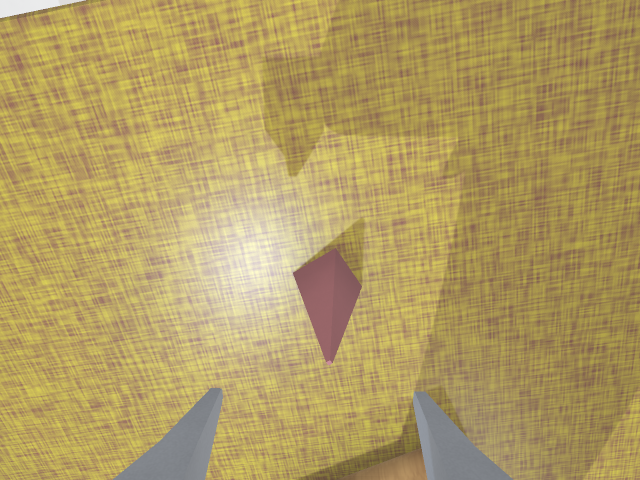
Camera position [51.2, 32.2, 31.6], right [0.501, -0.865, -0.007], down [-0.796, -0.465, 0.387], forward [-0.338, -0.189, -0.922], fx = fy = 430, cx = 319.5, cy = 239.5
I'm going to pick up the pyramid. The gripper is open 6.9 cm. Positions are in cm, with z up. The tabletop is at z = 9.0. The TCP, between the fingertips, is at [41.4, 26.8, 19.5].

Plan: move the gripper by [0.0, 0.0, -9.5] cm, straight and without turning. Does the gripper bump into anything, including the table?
Yes

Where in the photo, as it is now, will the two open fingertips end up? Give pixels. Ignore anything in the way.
[258, 272] and [380, 274]

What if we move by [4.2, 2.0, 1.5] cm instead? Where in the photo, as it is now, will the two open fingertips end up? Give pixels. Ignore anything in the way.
[211, 305] and [451, 308]

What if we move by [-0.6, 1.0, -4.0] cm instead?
[216, 329] and [370, 332]

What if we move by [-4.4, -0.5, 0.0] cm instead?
[186, 472] and [359, 475]

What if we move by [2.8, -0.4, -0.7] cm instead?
[268, 329] and [462, 332]
